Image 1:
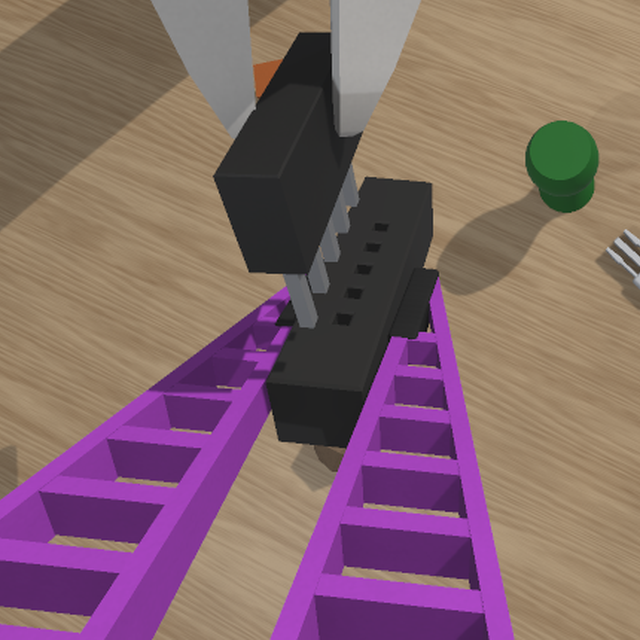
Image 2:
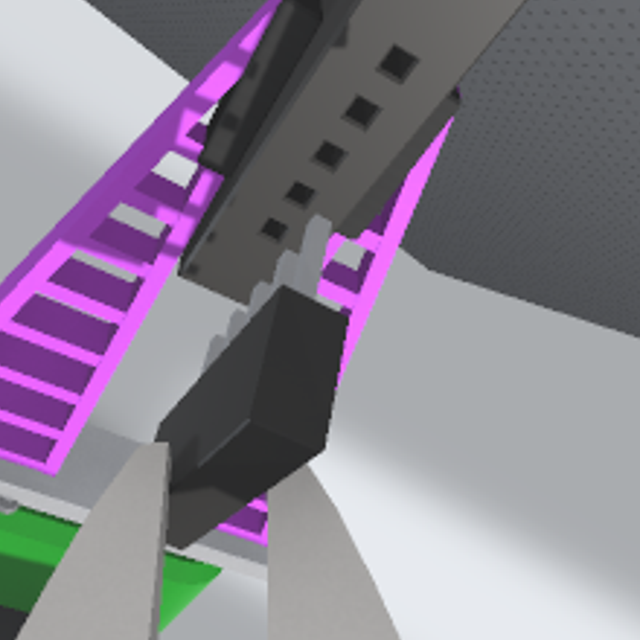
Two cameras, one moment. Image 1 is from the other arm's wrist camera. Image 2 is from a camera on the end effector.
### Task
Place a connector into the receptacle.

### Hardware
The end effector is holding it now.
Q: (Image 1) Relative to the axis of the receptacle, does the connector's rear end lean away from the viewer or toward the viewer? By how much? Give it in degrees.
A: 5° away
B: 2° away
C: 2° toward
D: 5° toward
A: D
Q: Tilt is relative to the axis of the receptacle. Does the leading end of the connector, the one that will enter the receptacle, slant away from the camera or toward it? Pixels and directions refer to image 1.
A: away
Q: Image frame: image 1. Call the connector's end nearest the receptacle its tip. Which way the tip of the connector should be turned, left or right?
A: It should be turned to the left.
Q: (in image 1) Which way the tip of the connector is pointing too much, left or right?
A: It points too much to the right.
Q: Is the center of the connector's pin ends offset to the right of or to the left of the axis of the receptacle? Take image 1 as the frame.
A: Left
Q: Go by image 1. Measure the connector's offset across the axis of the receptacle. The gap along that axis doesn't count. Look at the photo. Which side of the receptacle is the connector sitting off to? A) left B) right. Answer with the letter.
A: A
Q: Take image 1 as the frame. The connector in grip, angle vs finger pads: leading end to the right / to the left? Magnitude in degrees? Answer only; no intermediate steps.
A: Right, 11°
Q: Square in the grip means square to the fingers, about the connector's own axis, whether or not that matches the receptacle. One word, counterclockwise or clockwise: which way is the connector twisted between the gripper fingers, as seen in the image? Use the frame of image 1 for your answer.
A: clockwise
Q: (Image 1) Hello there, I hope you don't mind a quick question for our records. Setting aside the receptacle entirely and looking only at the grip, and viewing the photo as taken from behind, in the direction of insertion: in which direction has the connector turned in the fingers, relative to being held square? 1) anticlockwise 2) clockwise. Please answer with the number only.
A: 2
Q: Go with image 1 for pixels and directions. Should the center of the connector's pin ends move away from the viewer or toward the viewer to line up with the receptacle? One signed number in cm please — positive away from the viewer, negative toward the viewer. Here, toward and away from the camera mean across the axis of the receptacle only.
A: 1.4
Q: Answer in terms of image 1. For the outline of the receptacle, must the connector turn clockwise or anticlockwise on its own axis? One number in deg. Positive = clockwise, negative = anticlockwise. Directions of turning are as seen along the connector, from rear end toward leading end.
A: 1
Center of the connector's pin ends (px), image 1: (332, 257)
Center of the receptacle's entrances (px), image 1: (362, 267)
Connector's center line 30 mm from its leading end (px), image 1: (296, 116)
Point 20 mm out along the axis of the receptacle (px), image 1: (355, 186)
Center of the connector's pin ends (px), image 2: (264, 288)
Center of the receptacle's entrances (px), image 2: (329, 156)
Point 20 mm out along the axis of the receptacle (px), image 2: (321, 256)
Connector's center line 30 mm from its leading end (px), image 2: (217, 469)
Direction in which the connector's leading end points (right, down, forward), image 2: [0.20, -0.85, 0.49]
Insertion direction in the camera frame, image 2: [0.09, -0.82, 0.56]
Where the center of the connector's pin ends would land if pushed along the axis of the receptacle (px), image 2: (272, 224)
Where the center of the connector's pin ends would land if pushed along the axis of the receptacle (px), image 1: (339, 313)
